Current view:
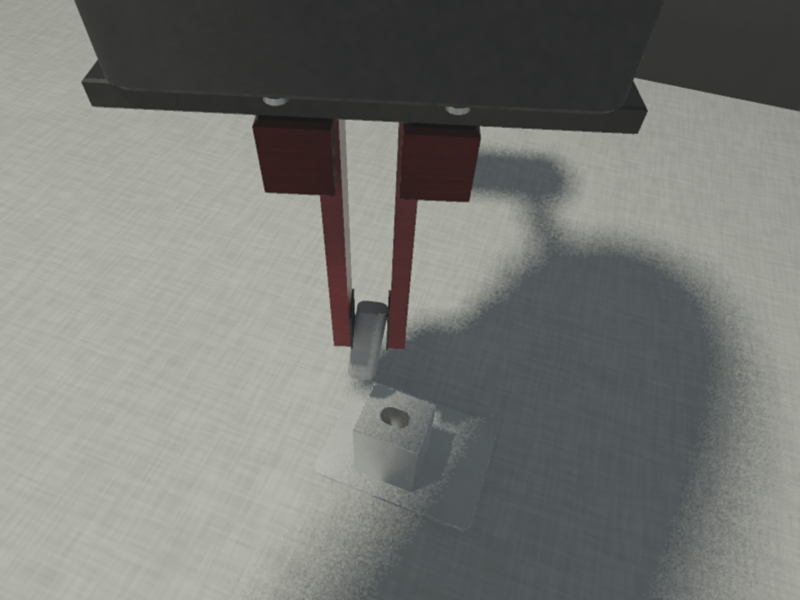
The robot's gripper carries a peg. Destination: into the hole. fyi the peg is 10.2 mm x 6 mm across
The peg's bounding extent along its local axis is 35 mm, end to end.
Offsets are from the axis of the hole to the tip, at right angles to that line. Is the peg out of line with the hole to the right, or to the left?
left
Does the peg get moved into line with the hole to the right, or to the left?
right
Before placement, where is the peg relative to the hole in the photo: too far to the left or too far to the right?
It's too far to the left.
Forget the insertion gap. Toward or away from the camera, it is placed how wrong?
Too far away from the camera
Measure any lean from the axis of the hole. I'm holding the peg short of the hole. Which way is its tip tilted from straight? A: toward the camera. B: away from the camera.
A
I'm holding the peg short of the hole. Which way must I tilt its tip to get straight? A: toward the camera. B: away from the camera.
B
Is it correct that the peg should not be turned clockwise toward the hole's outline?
No
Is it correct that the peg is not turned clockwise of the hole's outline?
Yes
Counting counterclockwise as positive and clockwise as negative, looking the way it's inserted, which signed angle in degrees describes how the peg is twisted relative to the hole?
20°
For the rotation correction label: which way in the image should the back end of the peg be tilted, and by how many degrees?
Left, 6°
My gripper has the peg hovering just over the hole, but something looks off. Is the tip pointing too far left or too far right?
Too far left.
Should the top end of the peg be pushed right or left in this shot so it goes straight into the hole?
Left.
